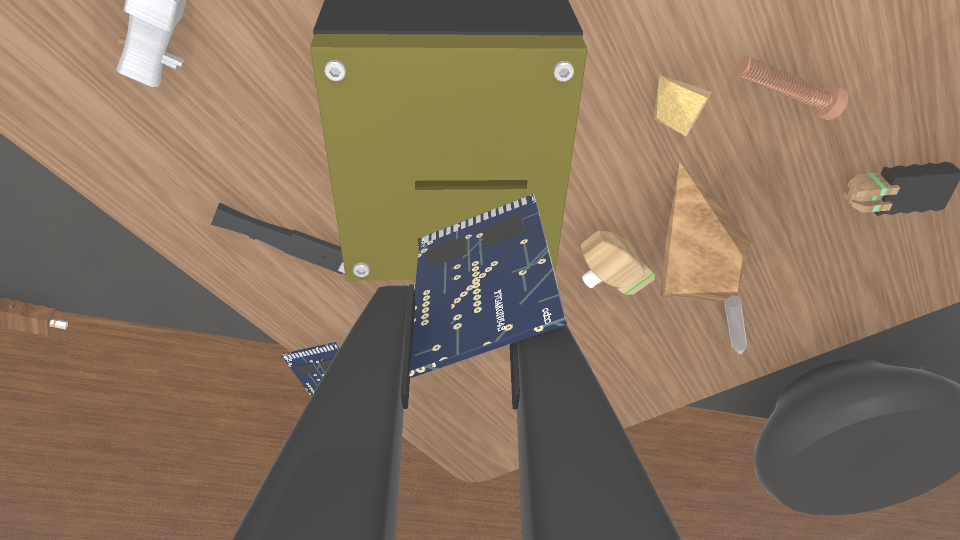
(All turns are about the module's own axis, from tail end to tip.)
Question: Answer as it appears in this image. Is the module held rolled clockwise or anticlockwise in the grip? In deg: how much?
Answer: anticlockwise, 24.1°
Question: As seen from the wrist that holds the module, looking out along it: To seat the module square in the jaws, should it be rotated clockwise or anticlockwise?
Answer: clockwise
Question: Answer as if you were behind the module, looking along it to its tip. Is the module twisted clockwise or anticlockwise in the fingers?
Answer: anticlockwise
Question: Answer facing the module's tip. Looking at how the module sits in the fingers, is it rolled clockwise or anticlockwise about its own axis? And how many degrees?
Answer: clockwise, 24.1°
